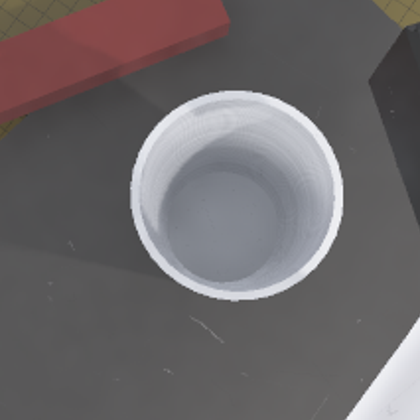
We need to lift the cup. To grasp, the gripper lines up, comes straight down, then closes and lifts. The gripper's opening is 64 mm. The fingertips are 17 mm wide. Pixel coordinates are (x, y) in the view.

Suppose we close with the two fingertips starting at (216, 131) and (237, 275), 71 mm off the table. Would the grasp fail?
Yes.
